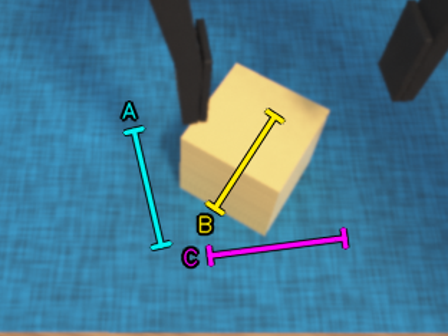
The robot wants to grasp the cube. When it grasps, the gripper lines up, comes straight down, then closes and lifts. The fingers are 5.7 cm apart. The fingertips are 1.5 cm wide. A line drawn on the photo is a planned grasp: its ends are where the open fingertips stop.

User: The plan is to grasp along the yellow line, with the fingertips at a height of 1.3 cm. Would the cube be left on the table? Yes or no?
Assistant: No
